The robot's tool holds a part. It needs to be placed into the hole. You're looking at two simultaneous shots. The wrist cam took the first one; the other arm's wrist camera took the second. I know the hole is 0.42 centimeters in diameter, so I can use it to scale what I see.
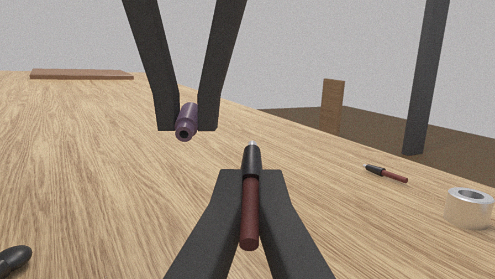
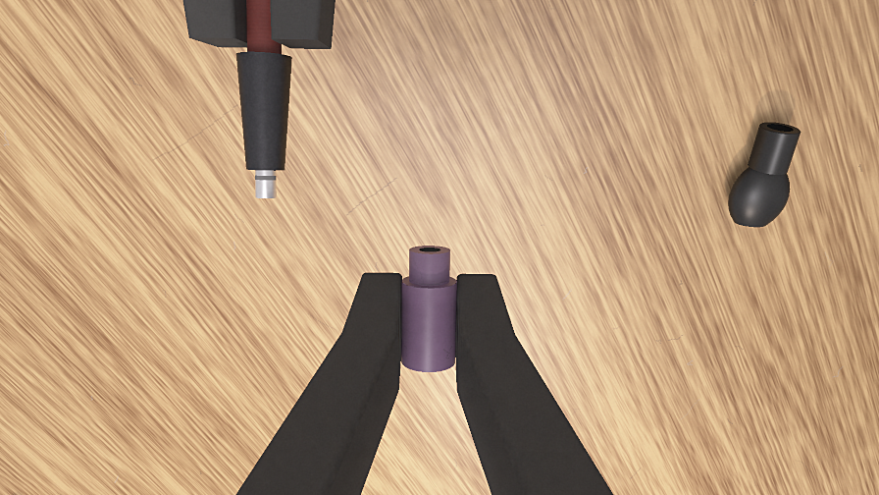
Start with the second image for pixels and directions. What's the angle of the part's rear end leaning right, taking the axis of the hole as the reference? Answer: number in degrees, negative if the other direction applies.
+1
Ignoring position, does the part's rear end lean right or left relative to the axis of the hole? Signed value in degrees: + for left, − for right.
-1
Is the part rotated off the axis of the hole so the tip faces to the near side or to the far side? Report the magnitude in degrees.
near side, 3°
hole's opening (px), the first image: (183, 134)
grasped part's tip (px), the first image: (252, 144)
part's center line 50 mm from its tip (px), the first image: (249, 230)
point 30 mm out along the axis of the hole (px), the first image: (171, 171)
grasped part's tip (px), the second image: (265, 197)
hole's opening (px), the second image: (429, 249)
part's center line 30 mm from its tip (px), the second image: (264, 38)
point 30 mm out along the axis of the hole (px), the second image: (431, 96)
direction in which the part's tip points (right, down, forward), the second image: [-0.03, 0.99, 0.16]
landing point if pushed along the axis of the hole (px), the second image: (268, 248)
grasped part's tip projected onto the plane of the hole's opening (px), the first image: (252, 132)
